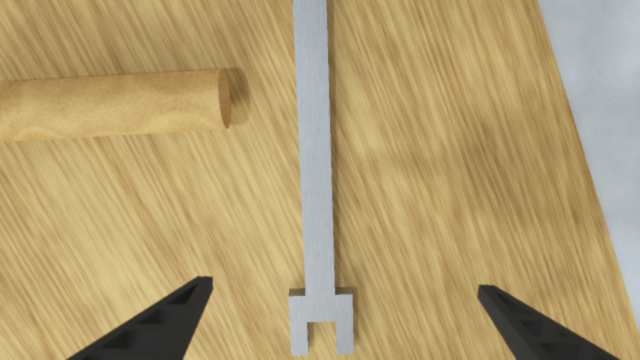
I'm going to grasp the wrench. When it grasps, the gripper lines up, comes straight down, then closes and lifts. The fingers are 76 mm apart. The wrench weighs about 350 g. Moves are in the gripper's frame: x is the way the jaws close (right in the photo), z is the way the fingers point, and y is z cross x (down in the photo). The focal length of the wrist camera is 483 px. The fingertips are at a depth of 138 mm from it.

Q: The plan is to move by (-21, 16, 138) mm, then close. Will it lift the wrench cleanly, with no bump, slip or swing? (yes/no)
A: no

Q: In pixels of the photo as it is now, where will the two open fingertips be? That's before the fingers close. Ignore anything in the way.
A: (228, 201) and (361, 205)

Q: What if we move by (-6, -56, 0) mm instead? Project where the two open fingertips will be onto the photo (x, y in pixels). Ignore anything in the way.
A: (184, 83) and (477, 93)
